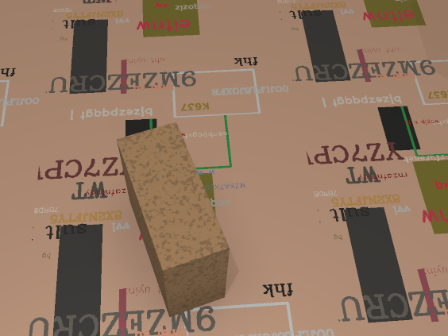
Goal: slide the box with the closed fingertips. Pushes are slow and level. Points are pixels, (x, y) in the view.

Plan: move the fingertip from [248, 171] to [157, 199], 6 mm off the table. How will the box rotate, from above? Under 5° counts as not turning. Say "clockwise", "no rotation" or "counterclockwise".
counterclockwise

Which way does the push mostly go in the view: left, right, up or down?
left
